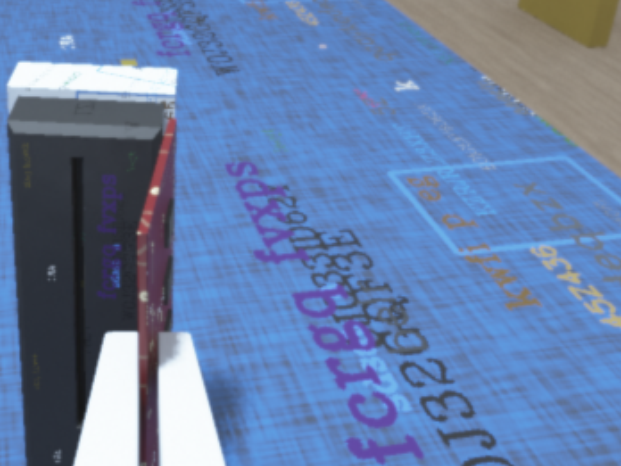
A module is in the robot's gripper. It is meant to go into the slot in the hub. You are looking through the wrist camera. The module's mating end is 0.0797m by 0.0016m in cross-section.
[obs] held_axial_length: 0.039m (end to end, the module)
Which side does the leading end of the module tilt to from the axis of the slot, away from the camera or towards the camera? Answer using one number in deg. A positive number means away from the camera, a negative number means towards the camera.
-1
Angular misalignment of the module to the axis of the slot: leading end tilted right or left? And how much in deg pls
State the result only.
Right, 5°
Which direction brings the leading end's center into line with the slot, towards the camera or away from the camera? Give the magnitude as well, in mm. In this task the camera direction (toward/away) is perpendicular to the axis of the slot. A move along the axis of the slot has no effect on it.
Away, 16 mm
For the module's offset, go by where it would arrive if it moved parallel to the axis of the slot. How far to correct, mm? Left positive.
20 mm
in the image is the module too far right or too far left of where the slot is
too far right
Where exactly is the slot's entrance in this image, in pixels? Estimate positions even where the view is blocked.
(79, 304)
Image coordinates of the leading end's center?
(170, 274)
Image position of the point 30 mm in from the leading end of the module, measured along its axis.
(150, 375)
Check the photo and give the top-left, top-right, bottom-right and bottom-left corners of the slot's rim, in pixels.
(72, 164), (81, 164), (85, 423), (77, 423)
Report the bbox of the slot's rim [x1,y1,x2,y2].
[72, 164, 85, 423]
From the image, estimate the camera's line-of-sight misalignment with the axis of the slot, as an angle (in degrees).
42°
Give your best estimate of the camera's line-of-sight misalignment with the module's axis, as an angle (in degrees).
40°
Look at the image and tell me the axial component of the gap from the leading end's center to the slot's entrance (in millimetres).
4 mm
